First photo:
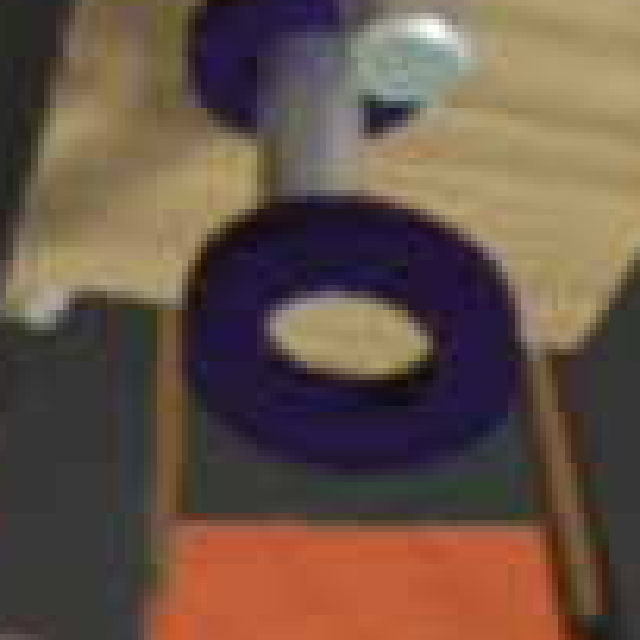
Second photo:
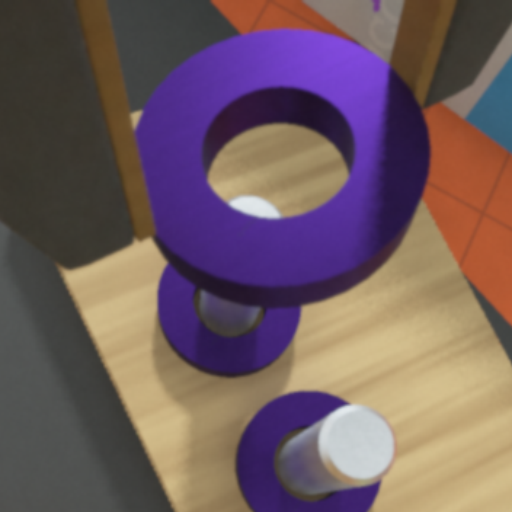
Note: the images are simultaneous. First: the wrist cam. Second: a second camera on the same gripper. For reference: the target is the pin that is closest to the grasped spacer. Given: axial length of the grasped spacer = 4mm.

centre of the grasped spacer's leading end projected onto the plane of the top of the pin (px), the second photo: (247, 277)
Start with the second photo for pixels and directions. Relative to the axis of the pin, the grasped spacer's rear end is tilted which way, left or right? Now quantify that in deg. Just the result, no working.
12 deg left
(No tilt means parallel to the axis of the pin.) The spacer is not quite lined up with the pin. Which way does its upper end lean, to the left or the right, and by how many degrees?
To the left, 12°
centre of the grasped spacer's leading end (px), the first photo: (349, 315)
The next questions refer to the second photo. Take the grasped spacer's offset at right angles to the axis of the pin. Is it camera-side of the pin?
Yes.
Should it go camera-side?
No.
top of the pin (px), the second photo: (250, 228)
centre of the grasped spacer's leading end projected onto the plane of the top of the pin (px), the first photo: (346, 105)
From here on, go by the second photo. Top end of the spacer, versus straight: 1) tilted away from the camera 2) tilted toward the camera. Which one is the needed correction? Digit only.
2
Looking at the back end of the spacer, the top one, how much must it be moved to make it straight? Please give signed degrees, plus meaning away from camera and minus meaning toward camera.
-2°
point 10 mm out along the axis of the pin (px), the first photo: (411, 169)
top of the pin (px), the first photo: (407, 69)
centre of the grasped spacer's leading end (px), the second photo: (277, 183)
